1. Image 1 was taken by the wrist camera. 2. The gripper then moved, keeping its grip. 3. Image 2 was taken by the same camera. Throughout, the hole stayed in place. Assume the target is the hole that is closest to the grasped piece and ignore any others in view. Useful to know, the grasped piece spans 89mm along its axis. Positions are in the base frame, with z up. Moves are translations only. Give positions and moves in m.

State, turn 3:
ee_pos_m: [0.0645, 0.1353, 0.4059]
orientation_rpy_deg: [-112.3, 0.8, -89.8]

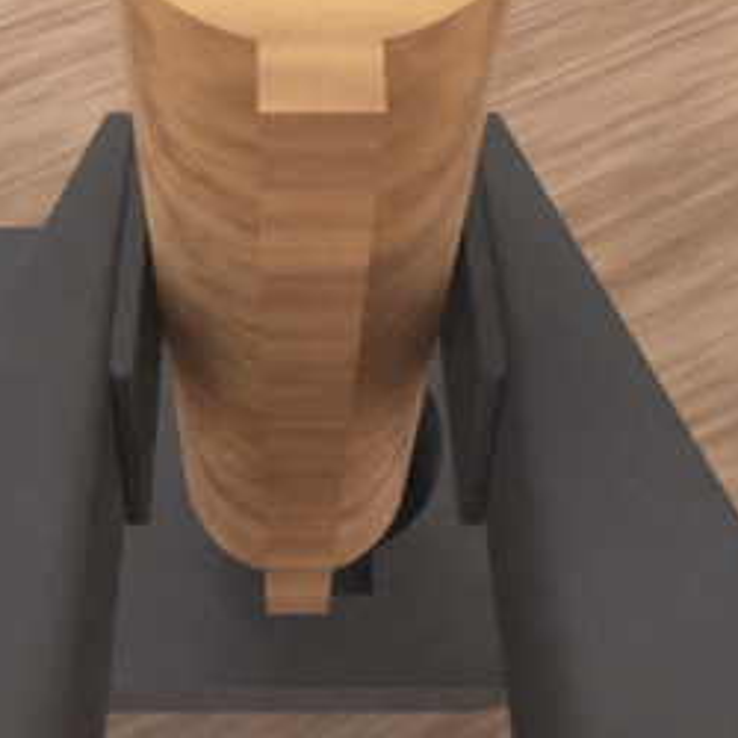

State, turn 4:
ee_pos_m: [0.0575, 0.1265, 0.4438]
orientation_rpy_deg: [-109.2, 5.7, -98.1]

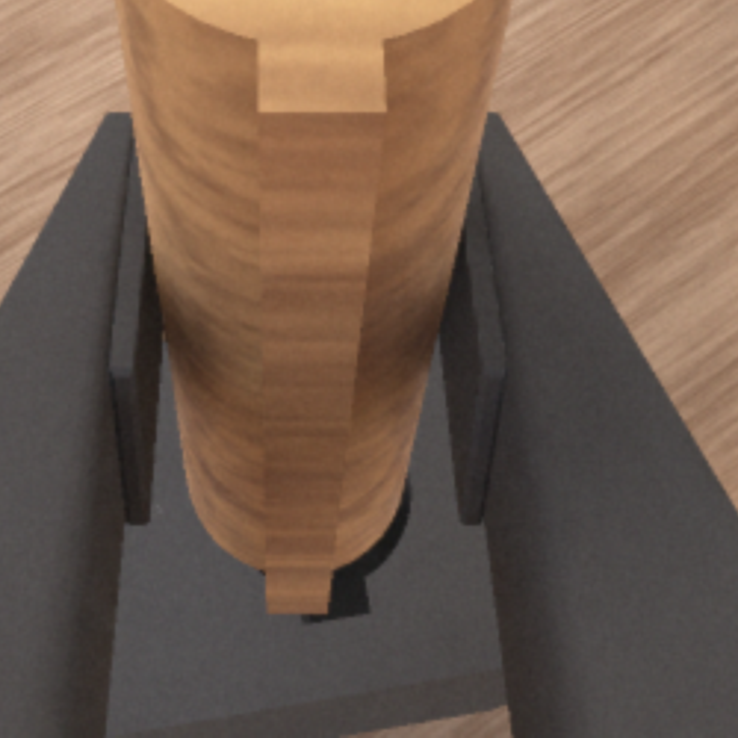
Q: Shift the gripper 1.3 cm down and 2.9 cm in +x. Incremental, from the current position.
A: [0.0290, 0.0000, -0.0130]
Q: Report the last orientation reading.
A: [-109.2, 5.7, -98.1]
